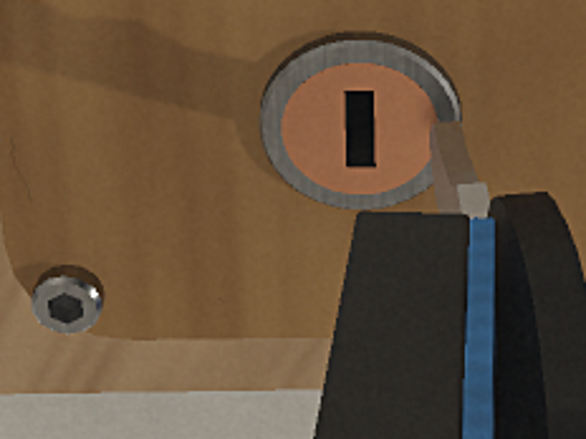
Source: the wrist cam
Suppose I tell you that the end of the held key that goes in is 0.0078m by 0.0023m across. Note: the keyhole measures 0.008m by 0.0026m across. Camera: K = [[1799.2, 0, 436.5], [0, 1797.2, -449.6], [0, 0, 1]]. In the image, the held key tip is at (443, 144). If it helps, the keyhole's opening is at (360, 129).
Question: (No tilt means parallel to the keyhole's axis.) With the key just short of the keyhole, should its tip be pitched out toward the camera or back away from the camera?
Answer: Out toward the camera

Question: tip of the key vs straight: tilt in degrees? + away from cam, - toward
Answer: +17.7°

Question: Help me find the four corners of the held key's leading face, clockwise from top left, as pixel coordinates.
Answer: (429, 132), (455, 130), (456, 156), (430, 158)

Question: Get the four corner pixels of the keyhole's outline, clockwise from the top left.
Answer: (344, 90), (373, 90), (375, 167), (346, 167)

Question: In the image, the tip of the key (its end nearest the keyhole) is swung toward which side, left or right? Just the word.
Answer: left

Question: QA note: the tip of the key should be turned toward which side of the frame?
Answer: Right

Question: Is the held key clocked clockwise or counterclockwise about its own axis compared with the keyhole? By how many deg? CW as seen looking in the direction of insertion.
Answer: 0.0 deg

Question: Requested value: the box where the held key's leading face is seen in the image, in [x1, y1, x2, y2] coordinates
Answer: [429, 130, 456, 158]

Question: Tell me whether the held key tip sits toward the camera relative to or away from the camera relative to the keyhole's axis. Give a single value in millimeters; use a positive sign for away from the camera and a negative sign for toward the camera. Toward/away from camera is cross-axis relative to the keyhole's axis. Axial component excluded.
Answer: +0.2

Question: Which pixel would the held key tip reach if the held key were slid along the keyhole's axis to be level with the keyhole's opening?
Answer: (442, 132)
